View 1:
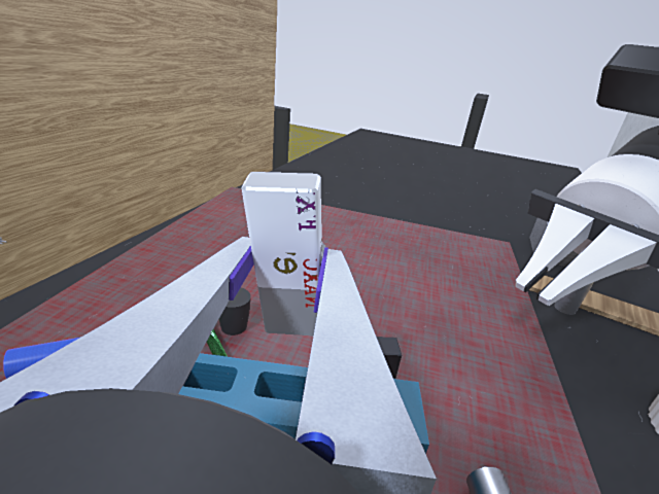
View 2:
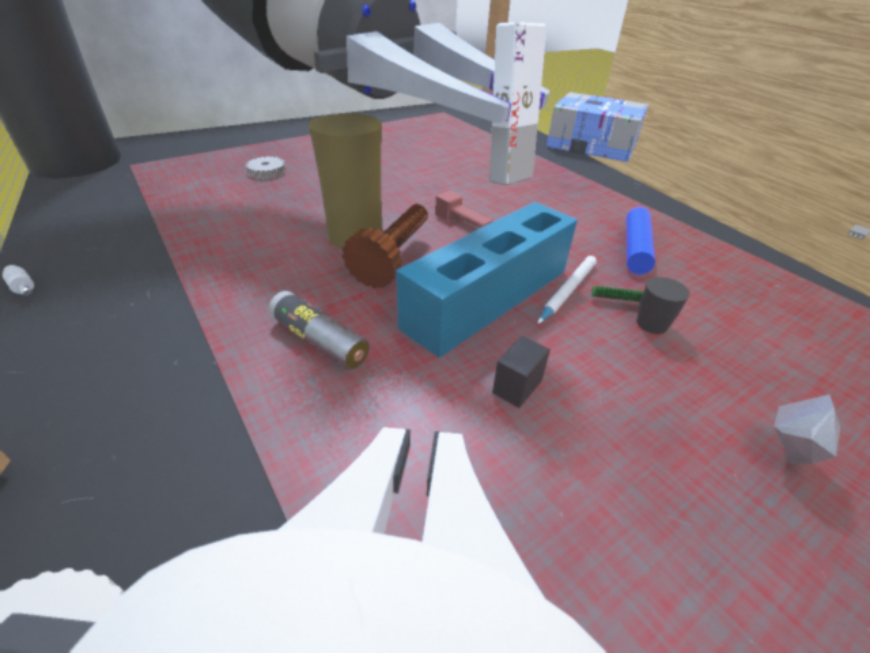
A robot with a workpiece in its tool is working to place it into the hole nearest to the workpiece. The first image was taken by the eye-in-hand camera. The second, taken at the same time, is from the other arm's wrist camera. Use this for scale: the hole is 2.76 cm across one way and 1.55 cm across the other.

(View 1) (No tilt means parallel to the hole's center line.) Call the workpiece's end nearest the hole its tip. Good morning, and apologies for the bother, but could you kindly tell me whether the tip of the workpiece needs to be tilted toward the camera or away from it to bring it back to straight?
Toward
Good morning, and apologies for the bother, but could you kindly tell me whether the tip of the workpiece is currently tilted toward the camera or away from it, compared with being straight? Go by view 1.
Away
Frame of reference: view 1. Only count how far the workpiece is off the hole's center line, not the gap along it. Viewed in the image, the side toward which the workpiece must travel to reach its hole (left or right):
Left
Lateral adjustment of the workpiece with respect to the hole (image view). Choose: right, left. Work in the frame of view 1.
Left
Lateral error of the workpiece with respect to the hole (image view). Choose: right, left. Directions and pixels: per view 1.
Right
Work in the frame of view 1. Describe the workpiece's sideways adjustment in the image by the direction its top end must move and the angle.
Right, 6°
